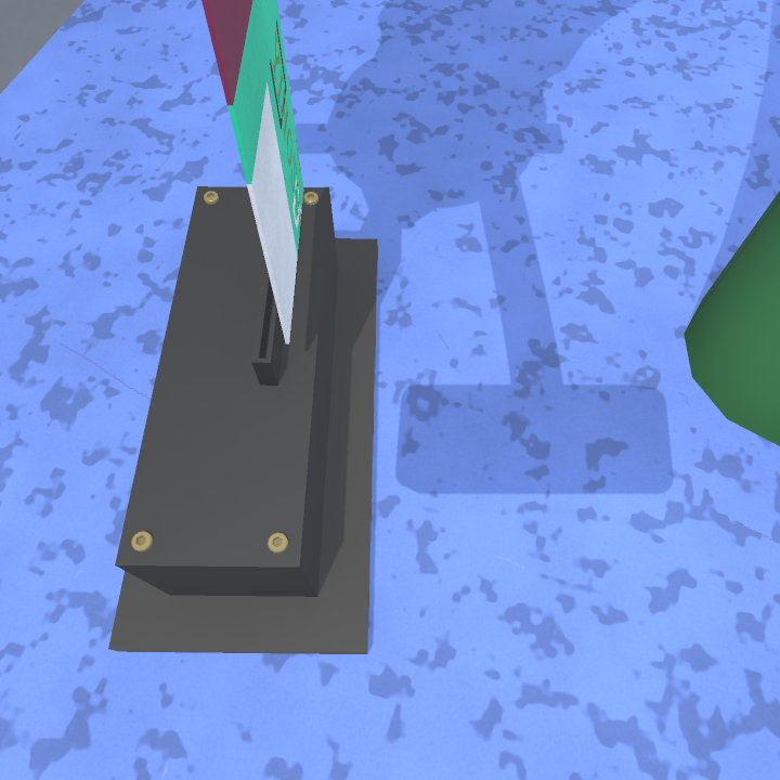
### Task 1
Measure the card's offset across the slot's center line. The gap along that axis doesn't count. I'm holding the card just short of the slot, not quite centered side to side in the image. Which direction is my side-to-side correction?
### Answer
Leftward.

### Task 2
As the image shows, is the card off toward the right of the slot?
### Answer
Yes
